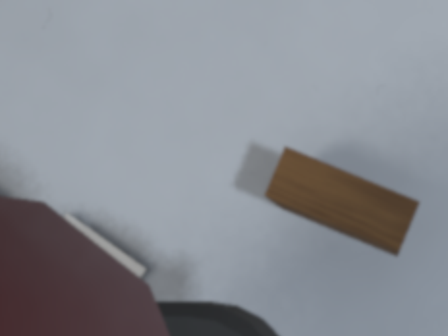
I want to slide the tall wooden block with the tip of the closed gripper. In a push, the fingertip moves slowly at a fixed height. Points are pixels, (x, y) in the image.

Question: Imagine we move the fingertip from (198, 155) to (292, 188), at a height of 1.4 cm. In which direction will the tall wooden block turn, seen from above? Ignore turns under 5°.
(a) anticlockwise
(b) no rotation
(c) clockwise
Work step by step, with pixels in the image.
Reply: In the image, it goes mostly right.
The center of mass is at (345, 205).
The push's line passes through the center of mass.
Pushing right, through the center of mass, slides it with almost no turn.
Answer: b
